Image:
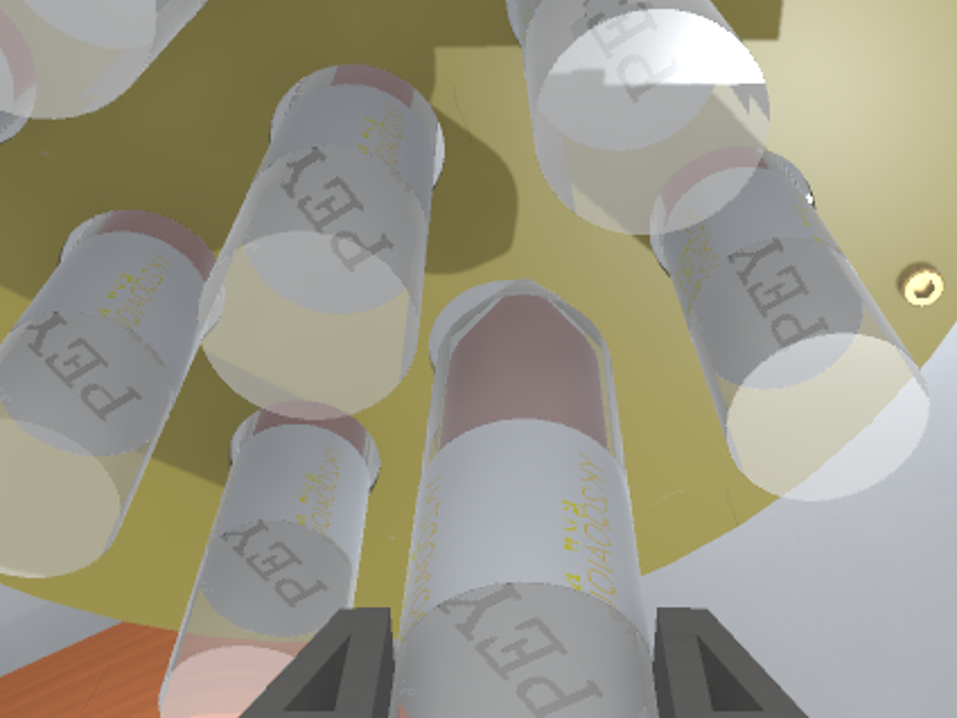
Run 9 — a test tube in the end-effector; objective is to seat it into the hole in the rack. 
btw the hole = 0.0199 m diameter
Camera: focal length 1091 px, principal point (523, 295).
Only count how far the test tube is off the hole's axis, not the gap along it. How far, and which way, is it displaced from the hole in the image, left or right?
2.3 mm right
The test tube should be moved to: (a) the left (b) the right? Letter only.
a
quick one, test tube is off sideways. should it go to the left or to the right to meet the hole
to the left
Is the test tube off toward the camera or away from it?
toward
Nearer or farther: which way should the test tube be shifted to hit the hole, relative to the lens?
Farther
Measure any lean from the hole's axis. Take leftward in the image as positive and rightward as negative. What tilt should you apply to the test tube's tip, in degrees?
2.1°
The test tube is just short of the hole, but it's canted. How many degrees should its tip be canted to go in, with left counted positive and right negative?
+2.1°
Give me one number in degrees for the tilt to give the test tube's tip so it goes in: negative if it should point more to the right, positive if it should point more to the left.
+2.1°
